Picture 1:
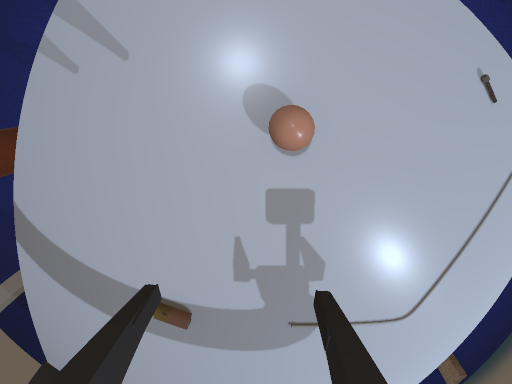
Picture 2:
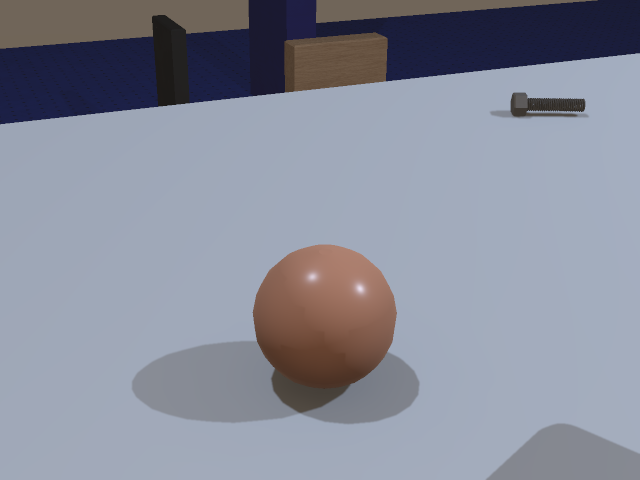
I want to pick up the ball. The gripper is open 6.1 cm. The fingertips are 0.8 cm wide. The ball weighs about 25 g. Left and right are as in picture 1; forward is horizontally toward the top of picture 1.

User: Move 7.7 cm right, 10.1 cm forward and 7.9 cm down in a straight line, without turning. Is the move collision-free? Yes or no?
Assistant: Yes
